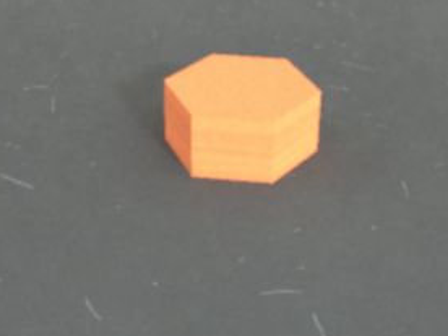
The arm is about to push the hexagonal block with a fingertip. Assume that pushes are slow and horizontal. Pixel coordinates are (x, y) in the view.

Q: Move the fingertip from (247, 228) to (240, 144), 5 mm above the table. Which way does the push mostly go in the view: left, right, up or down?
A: up

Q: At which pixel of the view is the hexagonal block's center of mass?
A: (241, 115)

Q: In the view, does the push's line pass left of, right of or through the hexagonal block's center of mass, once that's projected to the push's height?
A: Through it

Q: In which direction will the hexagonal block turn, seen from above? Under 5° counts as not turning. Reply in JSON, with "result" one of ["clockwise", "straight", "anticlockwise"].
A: {"result": "straight"}
